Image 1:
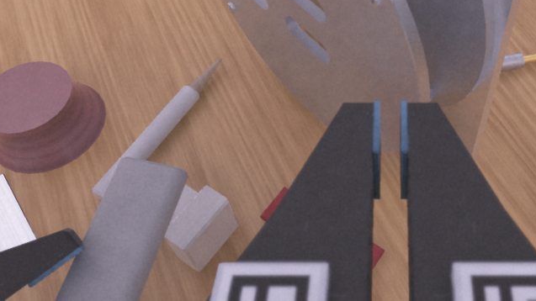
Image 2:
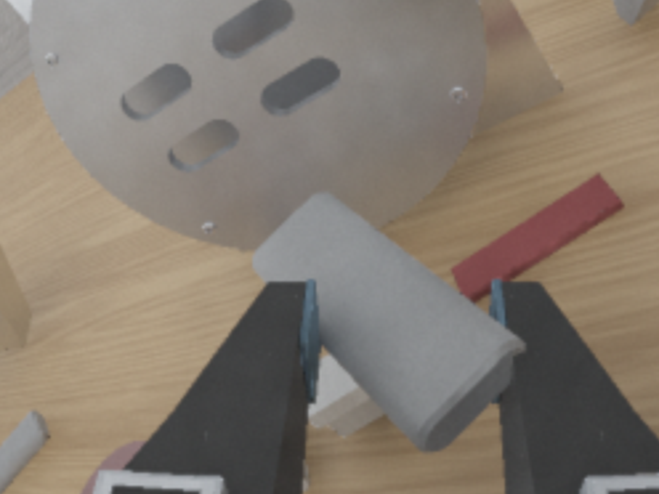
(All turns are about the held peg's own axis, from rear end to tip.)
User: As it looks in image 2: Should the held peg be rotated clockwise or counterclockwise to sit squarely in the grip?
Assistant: Clockwise

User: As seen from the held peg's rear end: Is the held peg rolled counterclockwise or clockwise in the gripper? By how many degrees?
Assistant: Counterclockwise, 33 deg

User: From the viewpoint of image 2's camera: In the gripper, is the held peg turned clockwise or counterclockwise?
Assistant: Counterclockwise

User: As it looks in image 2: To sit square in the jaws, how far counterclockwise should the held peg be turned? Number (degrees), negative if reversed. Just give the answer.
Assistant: -33
